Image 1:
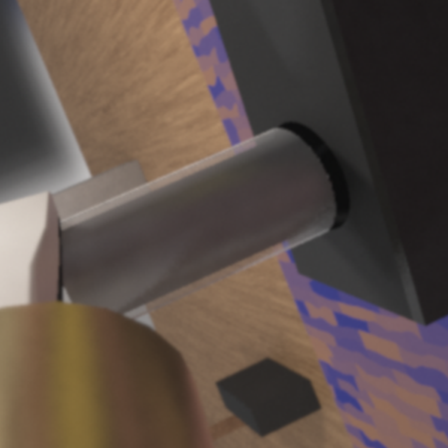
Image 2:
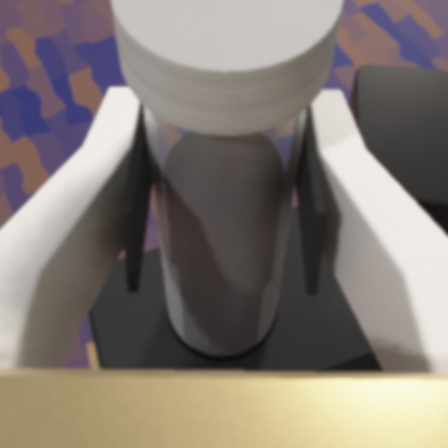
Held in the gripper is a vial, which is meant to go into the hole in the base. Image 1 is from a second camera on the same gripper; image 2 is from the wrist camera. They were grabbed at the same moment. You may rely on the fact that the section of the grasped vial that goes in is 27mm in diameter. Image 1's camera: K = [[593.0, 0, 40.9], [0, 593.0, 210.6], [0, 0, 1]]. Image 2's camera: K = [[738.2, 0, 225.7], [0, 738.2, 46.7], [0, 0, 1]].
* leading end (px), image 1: [299, 180]
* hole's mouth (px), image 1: [307, 176]
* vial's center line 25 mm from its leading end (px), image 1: [204, 221]
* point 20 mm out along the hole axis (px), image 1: [233, 209]
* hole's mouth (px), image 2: [222, 305]
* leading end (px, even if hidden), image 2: [222, 301]
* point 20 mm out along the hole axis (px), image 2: [222, 270]
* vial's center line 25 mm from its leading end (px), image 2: [222, 256]
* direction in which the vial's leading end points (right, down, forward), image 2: [-0.01, 0.66, 0.75]
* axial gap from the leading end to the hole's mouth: 2.4 mm
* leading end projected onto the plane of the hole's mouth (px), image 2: [222, 305]
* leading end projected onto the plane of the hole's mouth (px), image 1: [307, 176]
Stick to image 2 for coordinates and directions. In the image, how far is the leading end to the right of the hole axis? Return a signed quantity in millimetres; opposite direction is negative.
0.0
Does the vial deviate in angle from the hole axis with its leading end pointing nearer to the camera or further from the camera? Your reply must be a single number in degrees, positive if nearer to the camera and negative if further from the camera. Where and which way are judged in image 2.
0
